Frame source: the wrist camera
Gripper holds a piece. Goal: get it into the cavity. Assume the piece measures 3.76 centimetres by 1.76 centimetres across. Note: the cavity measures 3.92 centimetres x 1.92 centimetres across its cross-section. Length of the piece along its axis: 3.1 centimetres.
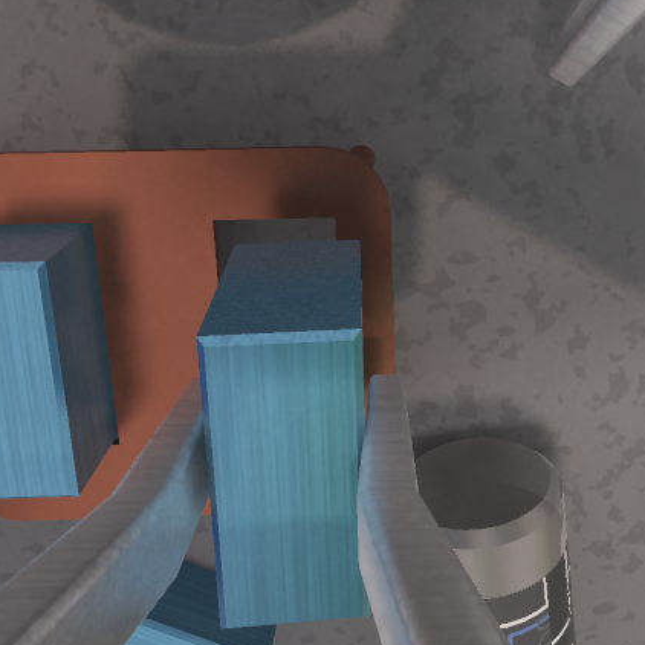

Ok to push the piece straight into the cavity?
No. Swing the piece's rear end 4.1° left, pivoting on its leading end. Move the piece 4.6 mm left and 3.2 mm away from the camera. Then slide it straight in.

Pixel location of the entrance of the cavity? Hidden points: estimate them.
[281, 333]

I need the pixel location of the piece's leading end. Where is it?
[304, 359]

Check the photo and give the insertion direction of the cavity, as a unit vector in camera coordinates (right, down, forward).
[-0.03, -0.25, 0.97]

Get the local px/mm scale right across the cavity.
6.2

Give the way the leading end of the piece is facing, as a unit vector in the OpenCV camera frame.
[-0.11, -0.25, 0.96]

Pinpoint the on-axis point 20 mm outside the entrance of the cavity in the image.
[258, 394]

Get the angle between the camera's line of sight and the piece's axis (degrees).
27.1°

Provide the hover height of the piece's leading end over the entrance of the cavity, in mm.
12.4 mm

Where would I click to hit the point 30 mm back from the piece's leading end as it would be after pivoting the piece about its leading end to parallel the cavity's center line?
[268, 481]

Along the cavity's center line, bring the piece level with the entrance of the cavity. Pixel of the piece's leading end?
[314, 324]
